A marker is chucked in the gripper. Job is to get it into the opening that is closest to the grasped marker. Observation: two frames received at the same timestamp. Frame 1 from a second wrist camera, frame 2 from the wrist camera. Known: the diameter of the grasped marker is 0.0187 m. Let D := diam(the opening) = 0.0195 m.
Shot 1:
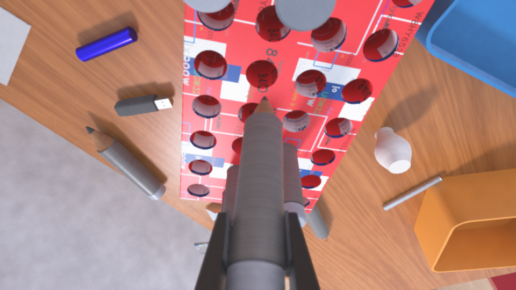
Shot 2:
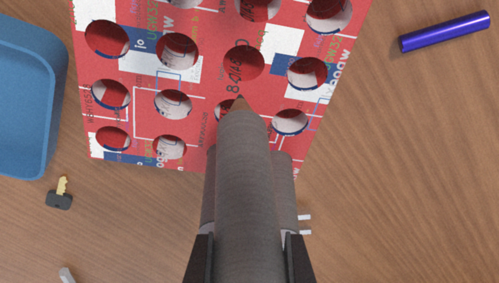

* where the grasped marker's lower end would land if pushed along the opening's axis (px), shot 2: (240, 64)
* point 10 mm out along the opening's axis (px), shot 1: (261, 83)
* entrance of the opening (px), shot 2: (243, 63)
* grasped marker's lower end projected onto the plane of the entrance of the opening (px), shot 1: (264, 74)
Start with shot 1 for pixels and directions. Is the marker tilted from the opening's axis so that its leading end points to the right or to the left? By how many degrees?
right, 3°
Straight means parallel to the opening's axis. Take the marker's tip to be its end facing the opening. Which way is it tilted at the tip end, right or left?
right
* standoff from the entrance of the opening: 24.3 mm
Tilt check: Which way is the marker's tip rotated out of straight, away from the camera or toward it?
The tip is rotated 3° toward the camera.
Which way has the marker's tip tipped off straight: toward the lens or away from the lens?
Toward the lens, by 3°.
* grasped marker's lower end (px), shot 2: (240, 95)
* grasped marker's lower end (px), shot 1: (264, 97)
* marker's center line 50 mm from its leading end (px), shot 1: (261, 170)
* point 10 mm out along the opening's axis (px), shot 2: (243, 75)
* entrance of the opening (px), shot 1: (261, 74)
